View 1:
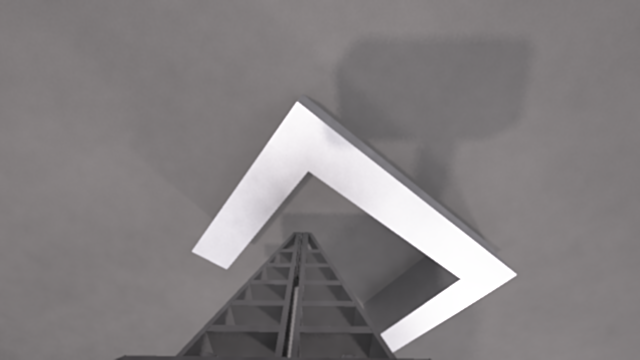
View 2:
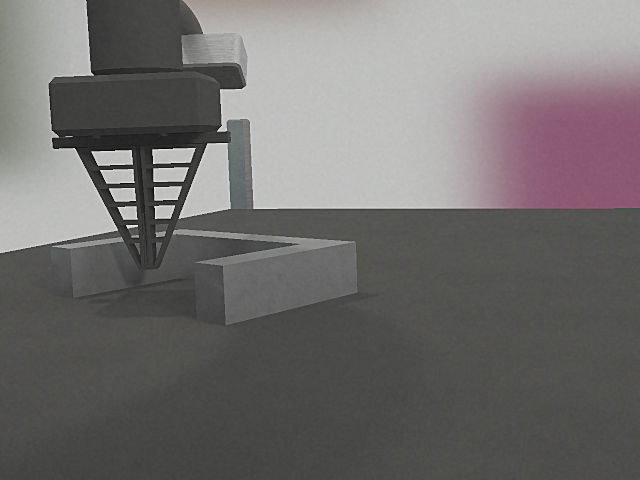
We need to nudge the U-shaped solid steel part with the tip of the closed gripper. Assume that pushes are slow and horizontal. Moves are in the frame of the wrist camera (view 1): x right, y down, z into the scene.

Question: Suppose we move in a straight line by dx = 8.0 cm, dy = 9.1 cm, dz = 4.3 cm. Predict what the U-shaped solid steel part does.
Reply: It slides, and turns counterclockwise by about 10° (seen from above).

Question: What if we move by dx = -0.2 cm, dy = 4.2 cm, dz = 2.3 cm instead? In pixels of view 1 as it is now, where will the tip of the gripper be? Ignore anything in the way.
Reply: (302, 293)
